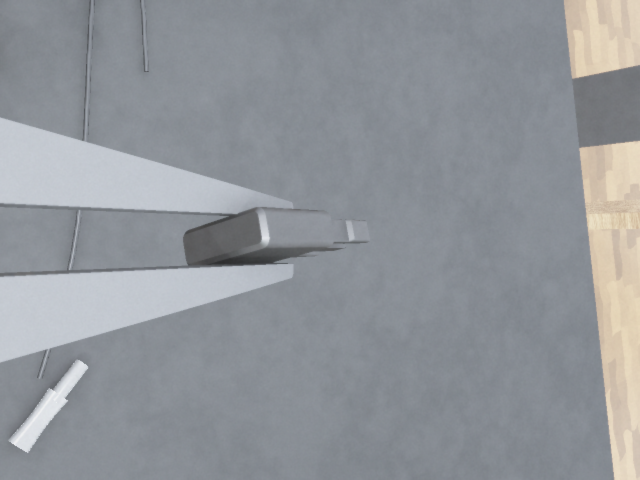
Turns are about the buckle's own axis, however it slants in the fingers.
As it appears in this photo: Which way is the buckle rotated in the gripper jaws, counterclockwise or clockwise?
counterclockwise
